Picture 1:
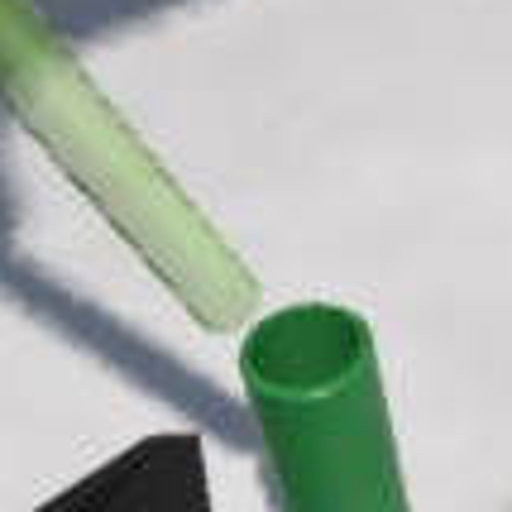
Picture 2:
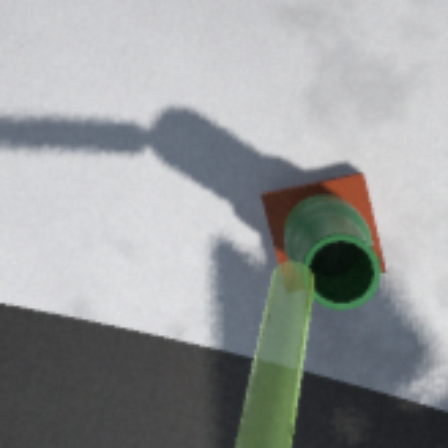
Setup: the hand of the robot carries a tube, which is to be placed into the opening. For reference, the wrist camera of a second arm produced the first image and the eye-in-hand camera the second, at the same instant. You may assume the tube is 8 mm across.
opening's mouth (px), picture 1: (305, 347)
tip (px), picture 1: (230, 304)
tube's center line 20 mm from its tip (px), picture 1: (135, 193)
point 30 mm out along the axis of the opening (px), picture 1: (247, 124)
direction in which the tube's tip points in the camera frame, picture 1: [0.33, 0.44, 0.83]
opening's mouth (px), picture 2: (341, 272)
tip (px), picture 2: (293, 280)
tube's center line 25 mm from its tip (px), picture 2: (281, 347)
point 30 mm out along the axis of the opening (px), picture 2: (354, 303)
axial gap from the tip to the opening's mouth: 3 mm
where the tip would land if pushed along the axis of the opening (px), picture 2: (292, 277)
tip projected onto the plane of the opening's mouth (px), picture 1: (236, 325)
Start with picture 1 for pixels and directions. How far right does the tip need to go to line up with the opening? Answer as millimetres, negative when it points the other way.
7
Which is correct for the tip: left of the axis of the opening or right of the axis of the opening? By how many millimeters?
7 mm left
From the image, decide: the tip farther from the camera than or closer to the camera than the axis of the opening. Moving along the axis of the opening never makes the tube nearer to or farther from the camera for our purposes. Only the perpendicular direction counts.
farther
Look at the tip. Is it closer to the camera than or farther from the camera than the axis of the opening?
farther
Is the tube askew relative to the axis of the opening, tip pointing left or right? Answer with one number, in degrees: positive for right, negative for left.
17
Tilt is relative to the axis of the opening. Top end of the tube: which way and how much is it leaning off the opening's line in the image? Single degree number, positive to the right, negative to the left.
-17°
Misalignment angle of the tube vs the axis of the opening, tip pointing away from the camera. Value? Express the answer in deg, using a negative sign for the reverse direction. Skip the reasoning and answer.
6
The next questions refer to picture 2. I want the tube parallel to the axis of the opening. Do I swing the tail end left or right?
right
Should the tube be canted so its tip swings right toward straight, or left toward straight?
Left
